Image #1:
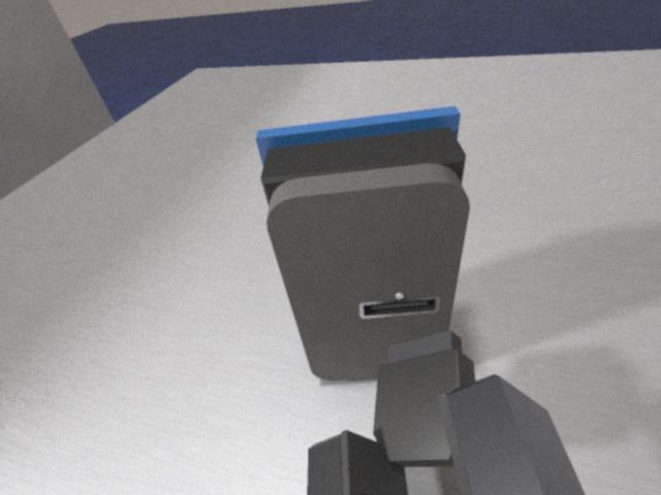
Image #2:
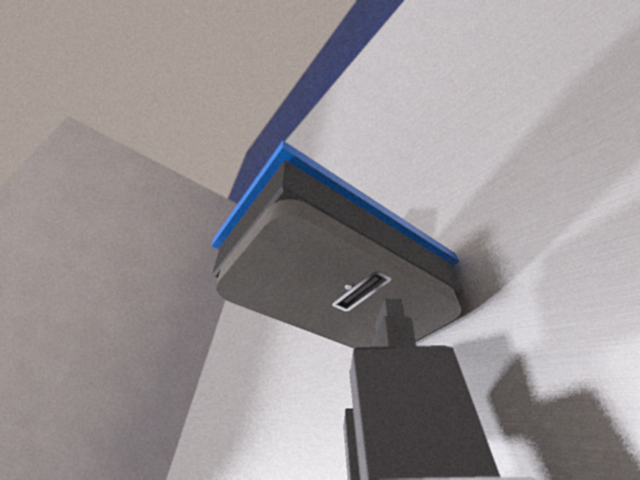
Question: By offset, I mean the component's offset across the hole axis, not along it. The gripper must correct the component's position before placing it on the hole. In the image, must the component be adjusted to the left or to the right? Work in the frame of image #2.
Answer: To the left
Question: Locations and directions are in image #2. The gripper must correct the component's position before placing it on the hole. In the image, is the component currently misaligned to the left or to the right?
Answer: To the right
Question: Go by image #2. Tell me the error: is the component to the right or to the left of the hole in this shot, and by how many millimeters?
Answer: To the right, 7.6 millimeters
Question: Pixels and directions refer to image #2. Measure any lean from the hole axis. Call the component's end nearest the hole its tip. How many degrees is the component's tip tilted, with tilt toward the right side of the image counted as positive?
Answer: 5°
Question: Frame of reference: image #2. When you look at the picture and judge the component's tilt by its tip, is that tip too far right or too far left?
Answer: The tip is too far right.
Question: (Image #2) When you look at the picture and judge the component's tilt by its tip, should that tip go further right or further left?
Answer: The tip should go further left.
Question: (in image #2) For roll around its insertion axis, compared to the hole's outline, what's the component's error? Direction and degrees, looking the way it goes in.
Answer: Counterclockwise 38°
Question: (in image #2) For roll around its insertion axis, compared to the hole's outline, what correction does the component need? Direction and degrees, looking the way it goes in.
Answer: Clockwise 38°
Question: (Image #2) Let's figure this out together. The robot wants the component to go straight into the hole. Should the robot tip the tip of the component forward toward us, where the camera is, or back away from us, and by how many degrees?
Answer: Back away from us, 10 degrees.
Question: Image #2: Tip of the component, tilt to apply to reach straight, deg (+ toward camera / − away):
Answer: -10°
